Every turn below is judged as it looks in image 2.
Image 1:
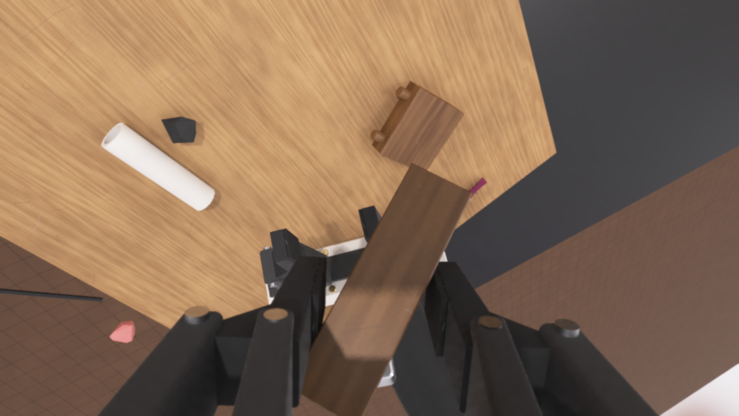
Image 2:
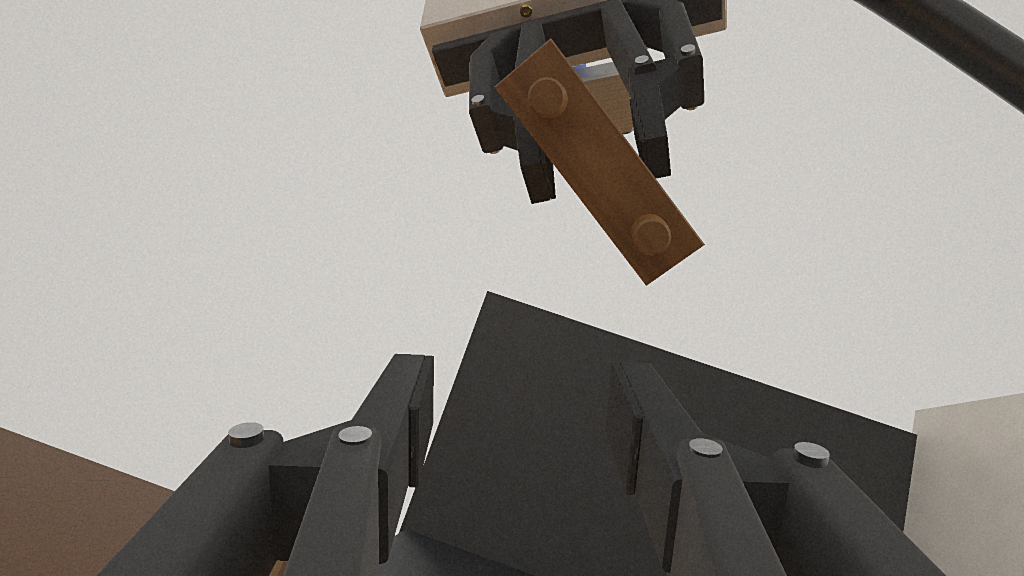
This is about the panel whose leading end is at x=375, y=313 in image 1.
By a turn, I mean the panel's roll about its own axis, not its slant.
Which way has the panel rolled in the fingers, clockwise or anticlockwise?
Anticlockwise
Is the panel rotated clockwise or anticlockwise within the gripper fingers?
Anticlockwise
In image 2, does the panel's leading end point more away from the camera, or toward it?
Toward
